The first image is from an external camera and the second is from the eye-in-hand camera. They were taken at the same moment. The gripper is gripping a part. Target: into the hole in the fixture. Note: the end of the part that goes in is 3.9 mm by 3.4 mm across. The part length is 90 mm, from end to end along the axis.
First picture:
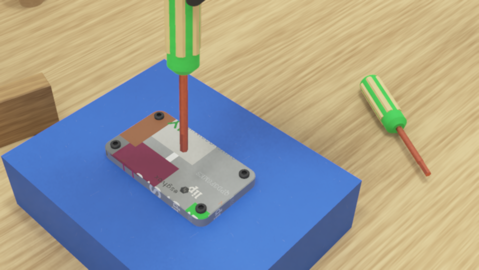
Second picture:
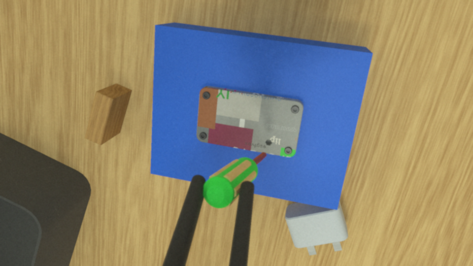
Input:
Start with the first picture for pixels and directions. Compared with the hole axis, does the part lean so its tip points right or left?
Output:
left

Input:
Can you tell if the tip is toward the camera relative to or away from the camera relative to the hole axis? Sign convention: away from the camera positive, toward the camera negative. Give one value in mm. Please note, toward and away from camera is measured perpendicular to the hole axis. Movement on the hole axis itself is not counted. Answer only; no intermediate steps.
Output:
0.8

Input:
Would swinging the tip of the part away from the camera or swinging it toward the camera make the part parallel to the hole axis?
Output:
away

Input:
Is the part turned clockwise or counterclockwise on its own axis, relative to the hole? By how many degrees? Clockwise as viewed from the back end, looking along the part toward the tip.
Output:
Unclear from this view: somewhere between 15° clockwise and 24° counterclockwise. A closer look or another angle would help.
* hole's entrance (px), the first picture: (184, 189)
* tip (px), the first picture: (183, 150)
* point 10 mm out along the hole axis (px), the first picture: (183, 176)
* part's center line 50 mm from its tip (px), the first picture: (183, 51)
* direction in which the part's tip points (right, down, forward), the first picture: [-0.04, 0.85, 0.53]
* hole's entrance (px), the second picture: (268, 142)
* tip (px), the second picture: (263, 154)
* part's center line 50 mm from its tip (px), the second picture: (242, 172)
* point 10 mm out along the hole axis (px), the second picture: (266, 147)
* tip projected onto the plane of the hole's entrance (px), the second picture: (268, 141)
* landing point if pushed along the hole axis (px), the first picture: (186, 188)
